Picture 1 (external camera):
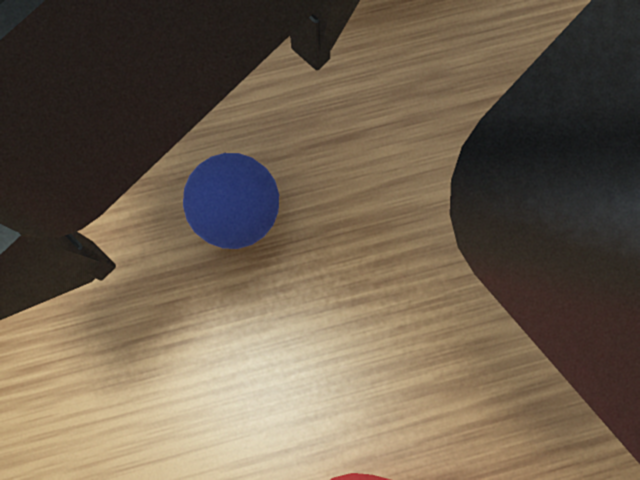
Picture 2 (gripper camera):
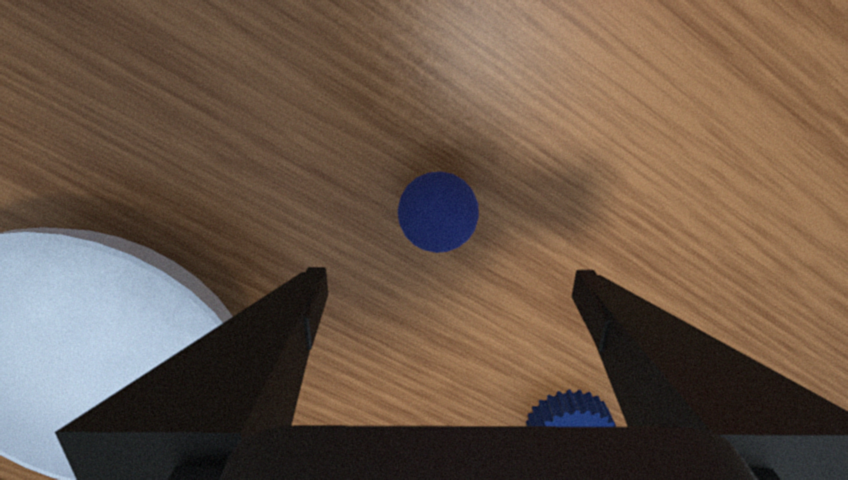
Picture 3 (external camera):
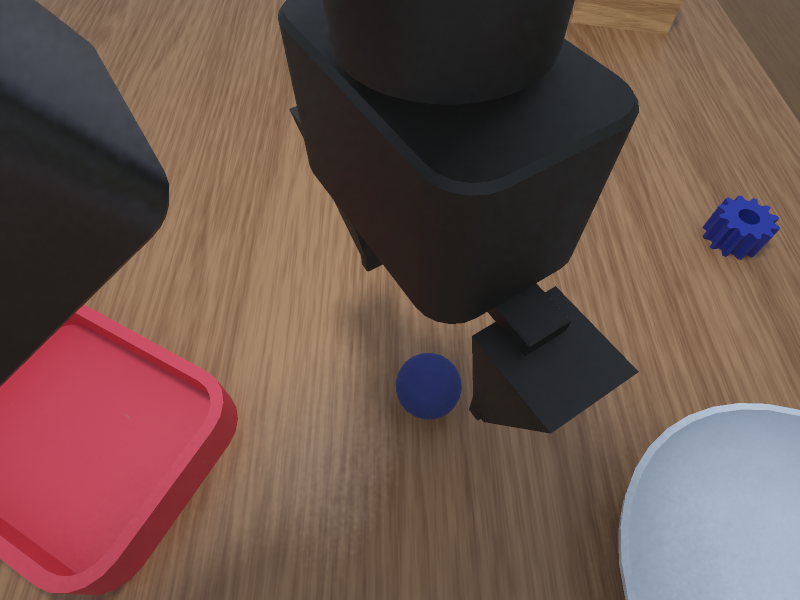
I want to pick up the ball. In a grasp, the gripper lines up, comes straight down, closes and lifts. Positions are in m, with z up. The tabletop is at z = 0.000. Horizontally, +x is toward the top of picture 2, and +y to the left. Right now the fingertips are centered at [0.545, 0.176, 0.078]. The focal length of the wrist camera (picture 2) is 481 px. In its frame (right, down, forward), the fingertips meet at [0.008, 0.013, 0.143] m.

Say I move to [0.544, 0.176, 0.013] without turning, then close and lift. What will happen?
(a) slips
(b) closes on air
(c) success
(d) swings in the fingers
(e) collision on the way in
c

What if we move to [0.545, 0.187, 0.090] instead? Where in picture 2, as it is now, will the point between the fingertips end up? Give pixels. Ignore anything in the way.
[414, 304]

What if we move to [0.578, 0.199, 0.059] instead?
[375, 155]

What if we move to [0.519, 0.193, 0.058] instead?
[399, 315]

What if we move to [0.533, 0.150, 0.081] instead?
[537, 321]
